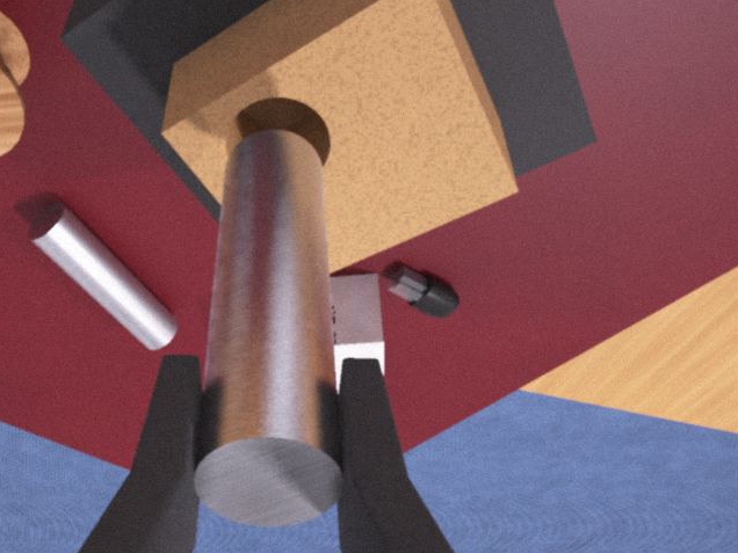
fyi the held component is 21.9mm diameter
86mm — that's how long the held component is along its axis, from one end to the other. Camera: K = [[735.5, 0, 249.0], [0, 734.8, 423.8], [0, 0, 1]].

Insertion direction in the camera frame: [0.04, -0.82, 0.57]
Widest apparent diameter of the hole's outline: 105 px
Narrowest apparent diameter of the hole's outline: 92 px
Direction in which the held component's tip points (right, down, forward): [0.03, -0.75, 0.66]
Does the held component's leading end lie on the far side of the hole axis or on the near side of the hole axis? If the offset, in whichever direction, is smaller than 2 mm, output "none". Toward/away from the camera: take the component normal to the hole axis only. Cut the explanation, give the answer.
Near side
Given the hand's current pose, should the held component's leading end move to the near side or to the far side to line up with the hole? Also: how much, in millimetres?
Far side, 6.1 mm
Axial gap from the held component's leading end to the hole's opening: 20.1 mm
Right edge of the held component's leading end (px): [322, 177]
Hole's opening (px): [277, 146]
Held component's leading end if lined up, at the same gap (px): [276, 199]
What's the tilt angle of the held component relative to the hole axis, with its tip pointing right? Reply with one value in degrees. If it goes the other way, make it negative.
-1
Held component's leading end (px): [273, 176]
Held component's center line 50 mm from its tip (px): [271, 324]
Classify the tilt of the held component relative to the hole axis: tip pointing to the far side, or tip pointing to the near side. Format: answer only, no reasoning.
Far side
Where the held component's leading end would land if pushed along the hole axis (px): [275, 123]
